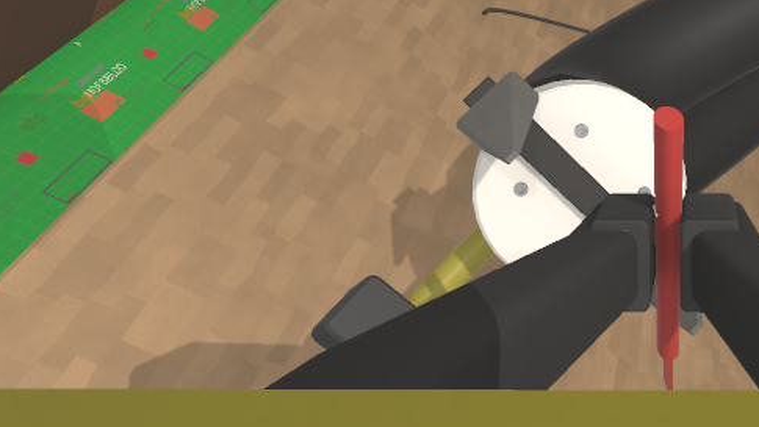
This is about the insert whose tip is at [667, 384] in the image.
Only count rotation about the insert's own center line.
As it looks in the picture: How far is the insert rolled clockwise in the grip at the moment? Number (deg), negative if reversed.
-15.8
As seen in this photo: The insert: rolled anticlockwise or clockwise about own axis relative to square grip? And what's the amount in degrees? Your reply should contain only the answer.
anticlockwise, 15.8°
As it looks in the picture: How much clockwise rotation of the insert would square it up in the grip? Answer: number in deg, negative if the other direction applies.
15.8
